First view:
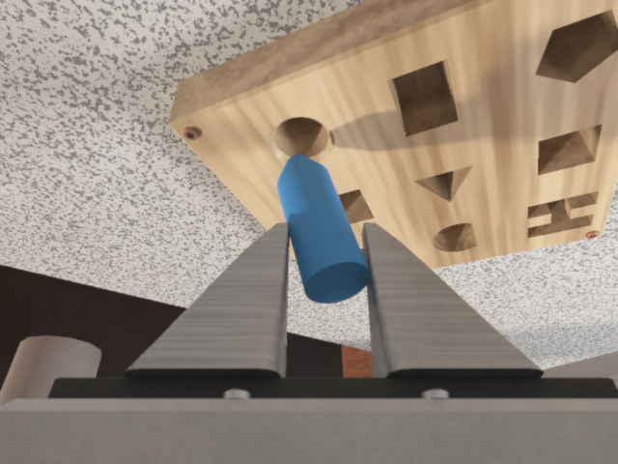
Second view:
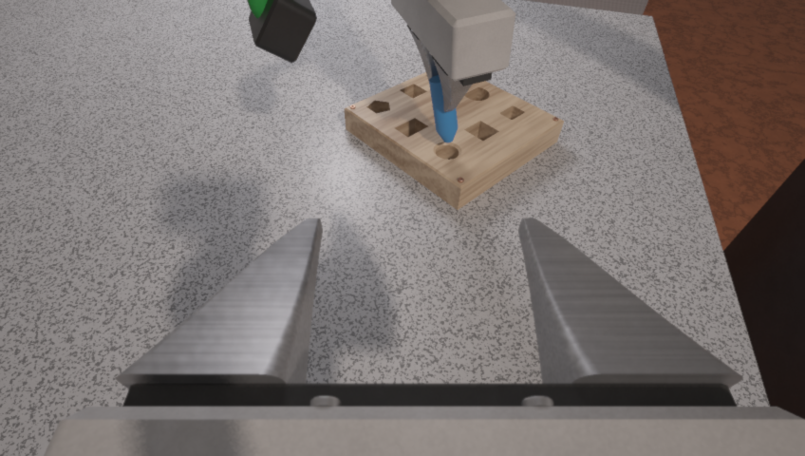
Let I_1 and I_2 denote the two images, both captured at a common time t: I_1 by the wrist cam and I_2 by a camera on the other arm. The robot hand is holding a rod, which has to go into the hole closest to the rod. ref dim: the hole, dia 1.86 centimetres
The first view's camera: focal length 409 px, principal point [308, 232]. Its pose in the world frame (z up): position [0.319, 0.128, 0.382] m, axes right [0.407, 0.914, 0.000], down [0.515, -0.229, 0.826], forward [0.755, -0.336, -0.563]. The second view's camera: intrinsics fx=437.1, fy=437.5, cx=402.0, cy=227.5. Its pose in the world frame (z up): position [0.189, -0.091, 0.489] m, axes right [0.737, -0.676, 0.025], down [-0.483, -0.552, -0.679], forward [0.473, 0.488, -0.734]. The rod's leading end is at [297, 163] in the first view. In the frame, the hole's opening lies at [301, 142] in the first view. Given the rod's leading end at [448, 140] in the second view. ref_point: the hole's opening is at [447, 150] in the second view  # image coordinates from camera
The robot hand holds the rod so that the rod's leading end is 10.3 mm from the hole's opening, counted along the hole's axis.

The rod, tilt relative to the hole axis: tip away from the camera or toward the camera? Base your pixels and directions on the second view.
Toward
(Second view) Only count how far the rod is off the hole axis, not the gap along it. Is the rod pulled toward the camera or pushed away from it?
pulled
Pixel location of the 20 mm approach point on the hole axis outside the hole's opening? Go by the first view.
[300, 188]
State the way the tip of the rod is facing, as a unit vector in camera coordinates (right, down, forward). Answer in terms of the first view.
[-0.23, -0.72, 0.66]
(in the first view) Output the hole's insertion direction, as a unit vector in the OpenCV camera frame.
[0.00, -0.83, 0.56]
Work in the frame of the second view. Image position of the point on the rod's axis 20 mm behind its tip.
[445, 116]
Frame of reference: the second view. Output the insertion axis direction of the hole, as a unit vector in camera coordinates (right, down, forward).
[-0.03, 0.68, 0.73]
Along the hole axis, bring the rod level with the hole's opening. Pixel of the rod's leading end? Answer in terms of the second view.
[447, 151]
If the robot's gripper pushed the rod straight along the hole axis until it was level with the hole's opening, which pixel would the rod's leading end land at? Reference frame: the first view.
[297, 141]
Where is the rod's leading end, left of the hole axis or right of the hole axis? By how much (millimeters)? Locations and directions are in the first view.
1 mm left
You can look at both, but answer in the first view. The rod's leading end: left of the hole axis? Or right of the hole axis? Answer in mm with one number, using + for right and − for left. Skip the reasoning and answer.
-1
